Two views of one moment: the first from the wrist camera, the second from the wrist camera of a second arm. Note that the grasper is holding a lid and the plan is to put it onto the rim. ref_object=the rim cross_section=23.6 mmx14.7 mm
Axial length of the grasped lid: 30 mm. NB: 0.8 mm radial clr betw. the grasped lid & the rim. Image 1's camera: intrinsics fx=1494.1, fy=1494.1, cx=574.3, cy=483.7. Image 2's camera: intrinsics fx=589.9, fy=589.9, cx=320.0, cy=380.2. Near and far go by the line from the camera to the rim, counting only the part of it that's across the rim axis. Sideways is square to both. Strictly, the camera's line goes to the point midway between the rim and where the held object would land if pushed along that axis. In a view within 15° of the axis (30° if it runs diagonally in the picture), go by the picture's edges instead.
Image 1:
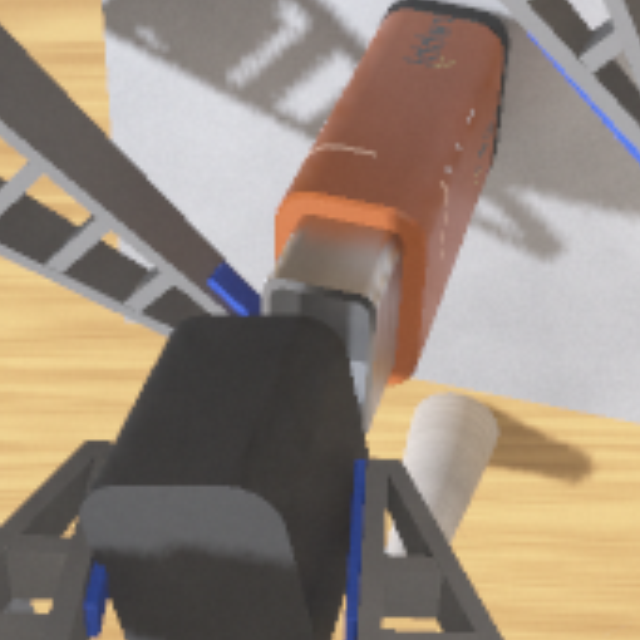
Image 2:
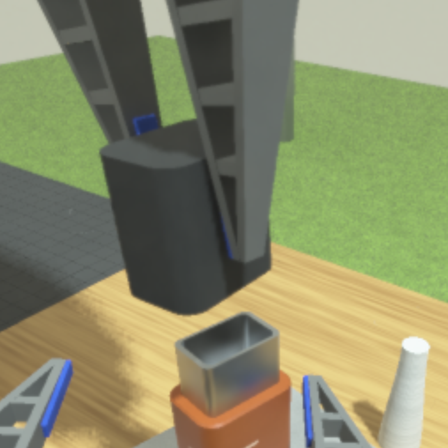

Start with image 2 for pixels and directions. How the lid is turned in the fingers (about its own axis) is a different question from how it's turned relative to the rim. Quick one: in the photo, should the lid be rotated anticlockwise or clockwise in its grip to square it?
It should be rotated clockwise in its grip.
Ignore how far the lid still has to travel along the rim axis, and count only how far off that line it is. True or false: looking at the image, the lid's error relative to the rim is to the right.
False
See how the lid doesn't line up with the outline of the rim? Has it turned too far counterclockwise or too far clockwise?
counterclockwise
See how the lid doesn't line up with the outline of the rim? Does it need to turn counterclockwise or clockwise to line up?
clockwise
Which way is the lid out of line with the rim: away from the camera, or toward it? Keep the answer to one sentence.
It is out of line toward the camera.
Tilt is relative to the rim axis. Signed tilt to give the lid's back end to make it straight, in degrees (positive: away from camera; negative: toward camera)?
-2°
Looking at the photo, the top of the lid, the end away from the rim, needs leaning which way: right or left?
right
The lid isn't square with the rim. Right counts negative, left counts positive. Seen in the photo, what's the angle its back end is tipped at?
2°
